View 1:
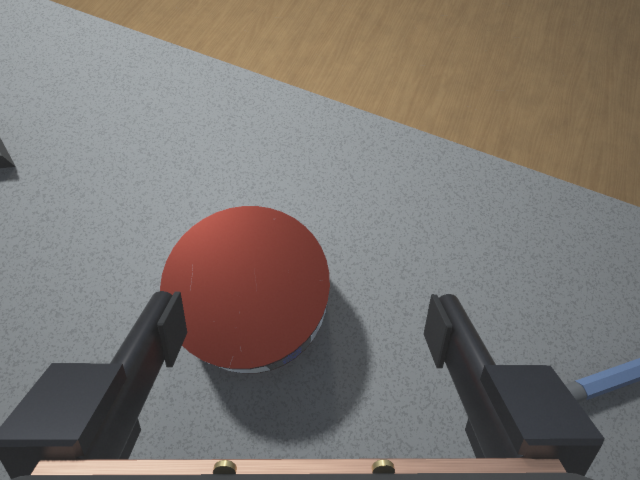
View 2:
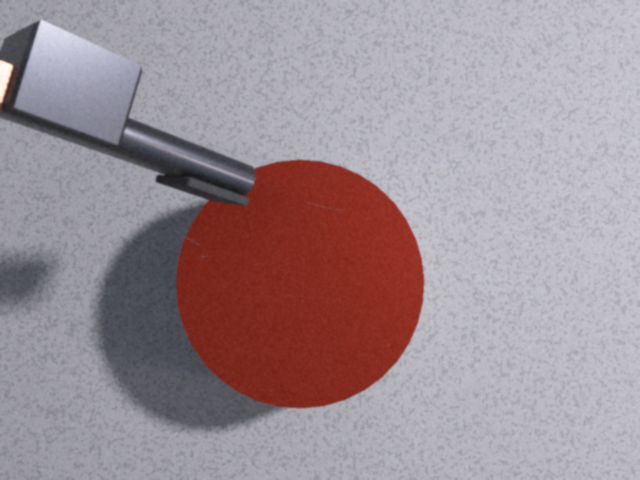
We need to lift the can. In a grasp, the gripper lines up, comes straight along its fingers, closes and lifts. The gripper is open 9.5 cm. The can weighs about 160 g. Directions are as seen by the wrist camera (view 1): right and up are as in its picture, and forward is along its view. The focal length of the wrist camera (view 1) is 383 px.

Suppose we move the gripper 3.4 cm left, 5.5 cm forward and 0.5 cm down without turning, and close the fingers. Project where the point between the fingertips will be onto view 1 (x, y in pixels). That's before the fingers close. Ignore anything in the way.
(247, 302)

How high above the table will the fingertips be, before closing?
1.9 cm

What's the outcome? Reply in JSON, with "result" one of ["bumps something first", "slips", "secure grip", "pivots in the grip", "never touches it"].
{"result": "secure grip"}

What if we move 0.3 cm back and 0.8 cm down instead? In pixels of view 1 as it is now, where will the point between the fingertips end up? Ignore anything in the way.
(306, 336)

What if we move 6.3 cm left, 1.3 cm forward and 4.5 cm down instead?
(161, 413)

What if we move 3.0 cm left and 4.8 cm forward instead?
(252, 295)
